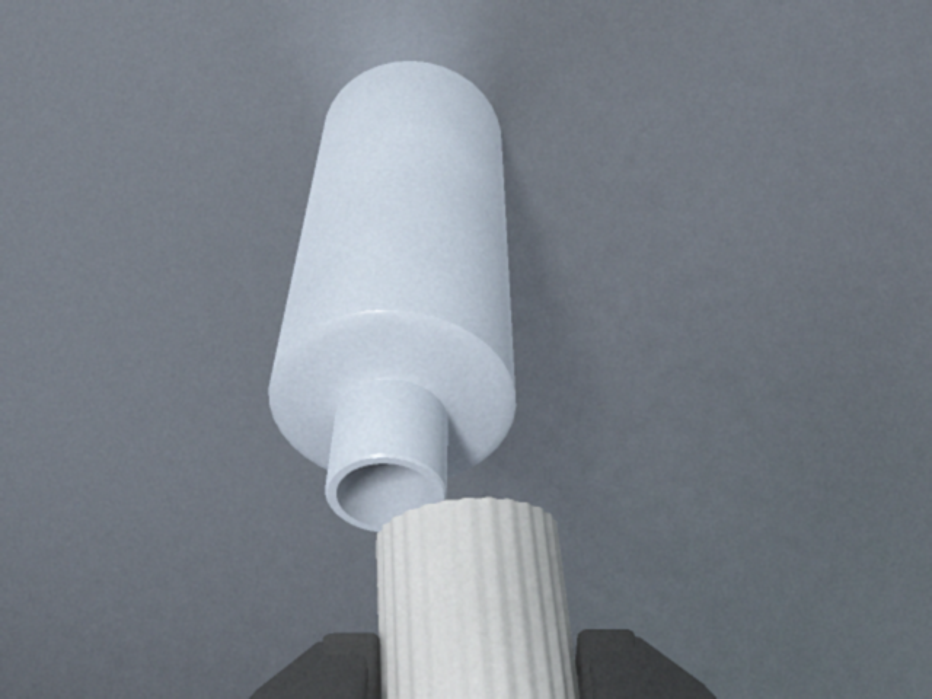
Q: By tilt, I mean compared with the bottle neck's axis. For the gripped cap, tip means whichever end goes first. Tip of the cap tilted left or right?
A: Left
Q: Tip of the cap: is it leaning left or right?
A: Left.
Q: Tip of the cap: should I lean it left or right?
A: Right.
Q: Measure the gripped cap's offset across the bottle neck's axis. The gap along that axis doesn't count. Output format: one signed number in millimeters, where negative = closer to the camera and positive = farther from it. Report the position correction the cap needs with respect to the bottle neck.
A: 6.1
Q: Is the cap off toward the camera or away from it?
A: toward
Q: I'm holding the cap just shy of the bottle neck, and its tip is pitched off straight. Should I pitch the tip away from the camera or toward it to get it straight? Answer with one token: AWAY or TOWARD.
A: AWAY
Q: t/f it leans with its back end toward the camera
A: false
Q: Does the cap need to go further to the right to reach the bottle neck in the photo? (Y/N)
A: N
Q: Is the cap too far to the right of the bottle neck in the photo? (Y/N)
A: Y
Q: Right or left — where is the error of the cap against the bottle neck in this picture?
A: Right
